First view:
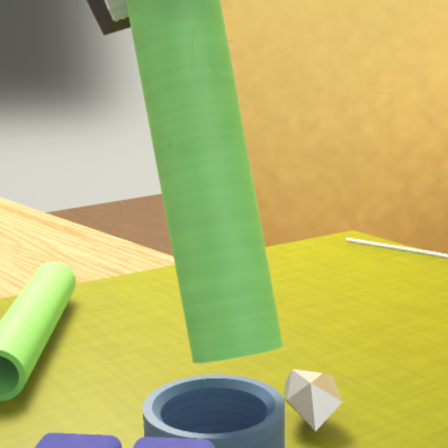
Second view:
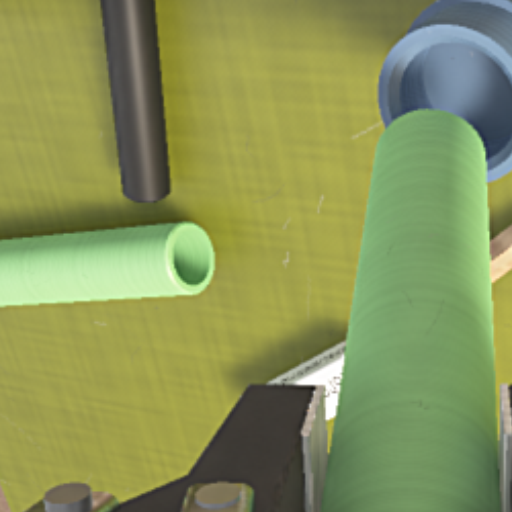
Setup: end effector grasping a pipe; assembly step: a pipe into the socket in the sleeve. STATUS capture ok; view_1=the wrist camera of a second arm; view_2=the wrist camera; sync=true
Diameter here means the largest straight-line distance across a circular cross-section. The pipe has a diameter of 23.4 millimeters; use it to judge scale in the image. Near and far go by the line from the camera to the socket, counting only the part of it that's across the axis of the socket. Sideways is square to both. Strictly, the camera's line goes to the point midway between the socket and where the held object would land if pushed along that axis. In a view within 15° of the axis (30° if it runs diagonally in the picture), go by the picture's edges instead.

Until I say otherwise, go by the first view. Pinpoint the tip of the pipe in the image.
(238,354)

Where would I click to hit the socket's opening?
(213,403)

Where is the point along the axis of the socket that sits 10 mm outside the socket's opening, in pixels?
(212,368)

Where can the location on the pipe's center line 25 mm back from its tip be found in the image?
(220,258)

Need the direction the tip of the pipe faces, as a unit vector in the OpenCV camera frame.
[0.18, 0.98, 0.03]

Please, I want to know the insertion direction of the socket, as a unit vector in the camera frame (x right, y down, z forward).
[0.01, 0.94, 0.35]

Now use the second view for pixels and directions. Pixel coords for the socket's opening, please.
(454,108)

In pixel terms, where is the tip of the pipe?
(430,160)

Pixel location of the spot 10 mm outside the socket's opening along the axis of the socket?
(436,125)

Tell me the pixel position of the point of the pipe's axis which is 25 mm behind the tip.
(427,218)

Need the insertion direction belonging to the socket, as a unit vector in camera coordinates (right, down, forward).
[0.36, -0.51, 0.78]

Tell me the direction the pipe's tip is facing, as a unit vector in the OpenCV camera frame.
[0.00, -0.56, 0.83]

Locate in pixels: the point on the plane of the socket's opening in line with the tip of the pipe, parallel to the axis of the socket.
(452,137)

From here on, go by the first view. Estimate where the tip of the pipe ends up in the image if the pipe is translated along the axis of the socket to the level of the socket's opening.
(238,398)

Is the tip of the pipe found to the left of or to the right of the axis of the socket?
Right

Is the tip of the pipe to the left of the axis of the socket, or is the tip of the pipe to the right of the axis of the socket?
Right

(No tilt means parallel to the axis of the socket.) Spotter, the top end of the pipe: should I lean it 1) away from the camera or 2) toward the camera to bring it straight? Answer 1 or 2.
2

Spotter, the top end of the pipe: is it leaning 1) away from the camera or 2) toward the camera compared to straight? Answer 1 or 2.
1

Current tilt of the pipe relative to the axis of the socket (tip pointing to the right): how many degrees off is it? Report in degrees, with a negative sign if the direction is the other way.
9

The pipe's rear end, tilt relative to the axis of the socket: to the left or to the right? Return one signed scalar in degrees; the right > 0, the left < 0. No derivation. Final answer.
-9

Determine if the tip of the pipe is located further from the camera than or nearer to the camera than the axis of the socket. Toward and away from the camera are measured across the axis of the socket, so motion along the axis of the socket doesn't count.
Further

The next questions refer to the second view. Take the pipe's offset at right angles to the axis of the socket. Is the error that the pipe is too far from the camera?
Yes
